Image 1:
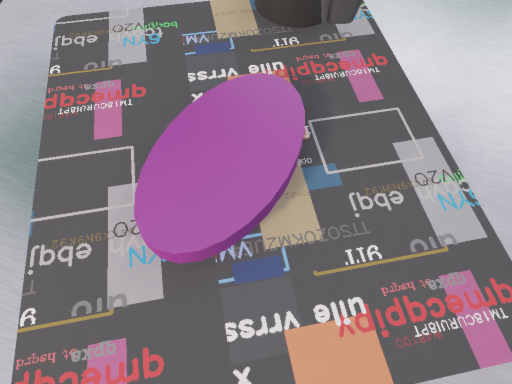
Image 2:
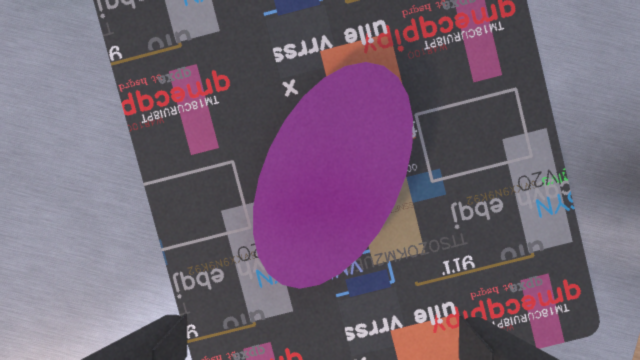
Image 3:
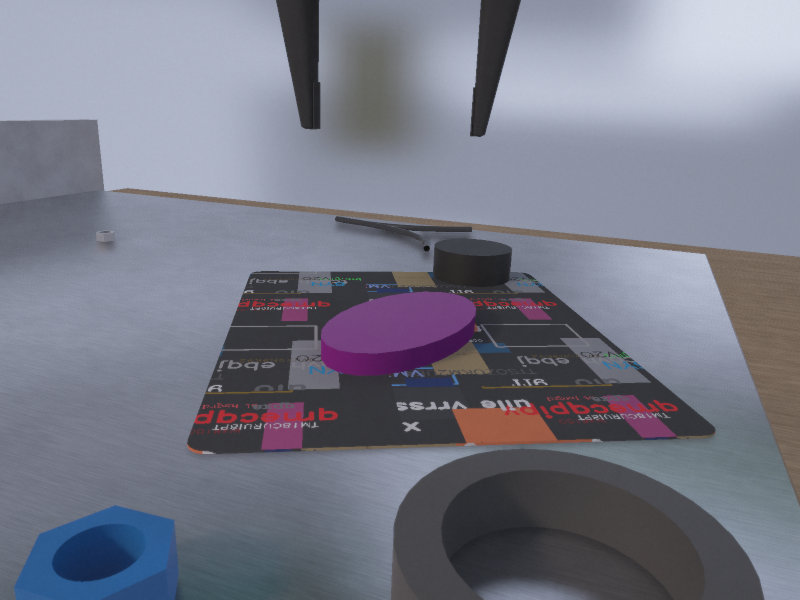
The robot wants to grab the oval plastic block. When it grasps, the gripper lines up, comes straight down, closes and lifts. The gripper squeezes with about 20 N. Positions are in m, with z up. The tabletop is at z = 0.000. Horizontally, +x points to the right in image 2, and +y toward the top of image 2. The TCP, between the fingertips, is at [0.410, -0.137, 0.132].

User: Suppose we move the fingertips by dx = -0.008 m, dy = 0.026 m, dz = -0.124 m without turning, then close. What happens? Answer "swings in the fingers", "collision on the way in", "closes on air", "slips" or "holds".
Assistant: collision on the way in

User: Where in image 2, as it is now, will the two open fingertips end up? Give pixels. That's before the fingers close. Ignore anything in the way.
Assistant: [240, 205] and [377, 206]

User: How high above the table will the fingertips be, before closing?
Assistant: 0.008 m

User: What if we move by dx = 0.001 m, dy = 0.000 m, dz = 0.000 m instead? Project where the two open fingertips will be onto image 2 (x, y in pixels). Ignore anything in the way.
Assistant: [191, 334] and [462, 336]
